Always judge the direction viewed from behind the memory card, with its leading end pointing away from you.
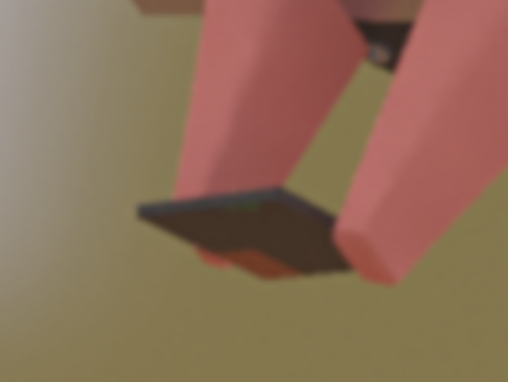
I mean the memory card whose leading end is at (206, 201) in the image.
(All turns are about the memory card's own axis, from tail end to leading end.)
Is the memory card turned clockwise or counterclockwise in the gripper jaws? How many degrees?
10° clockwise
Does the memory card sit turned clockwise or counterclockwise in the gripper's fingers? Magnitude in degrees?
10° clockwise
